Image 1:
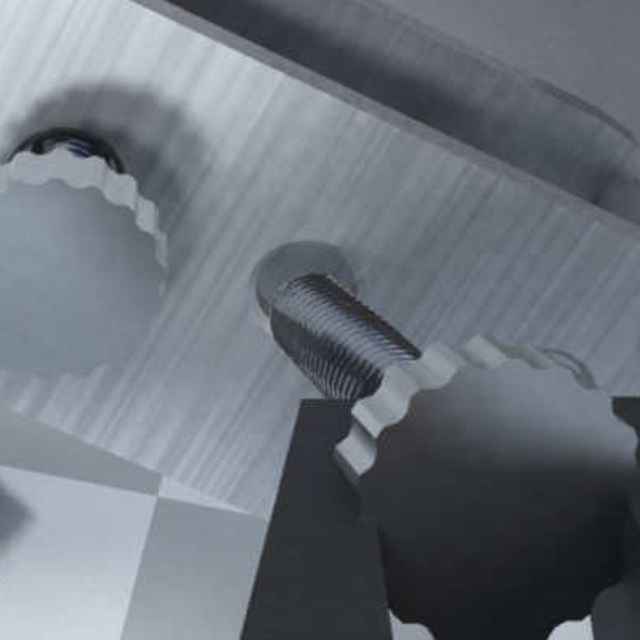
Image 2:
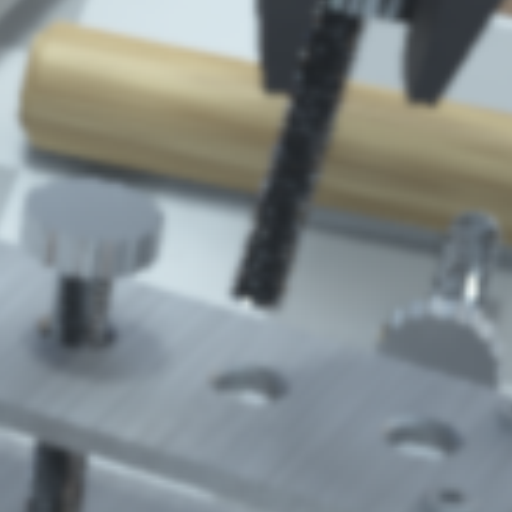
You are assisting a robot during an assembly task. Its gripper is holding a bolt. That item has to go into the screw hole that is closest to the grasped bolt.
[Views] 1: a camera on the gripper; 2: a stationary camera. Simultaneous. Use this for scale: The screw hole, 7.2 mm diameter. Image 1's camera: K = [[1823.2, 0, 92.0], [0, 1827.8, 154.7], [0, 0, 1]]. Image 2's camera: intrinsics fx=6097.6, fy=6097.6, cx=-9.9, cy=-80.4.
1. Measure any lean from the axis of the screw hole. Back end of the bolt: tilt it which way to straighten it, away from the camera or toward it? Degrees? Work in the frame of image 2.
Toward the camera, 17.4°
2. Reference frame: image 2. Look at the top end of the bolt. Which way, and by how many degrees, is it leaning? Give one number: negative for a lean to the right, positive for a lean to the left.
-8.3°
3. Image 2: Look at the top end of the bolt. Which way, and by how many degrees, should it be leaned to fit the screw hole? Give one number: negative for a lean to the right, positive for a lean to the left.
+8.3°
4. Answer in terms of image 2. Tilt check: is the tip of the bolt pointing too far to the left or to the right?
left
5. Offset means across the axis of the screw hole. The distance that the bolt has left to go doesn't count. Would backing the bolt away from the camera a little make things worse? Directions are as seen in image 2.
Yes
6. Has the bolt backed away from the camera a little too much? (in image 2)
Yes
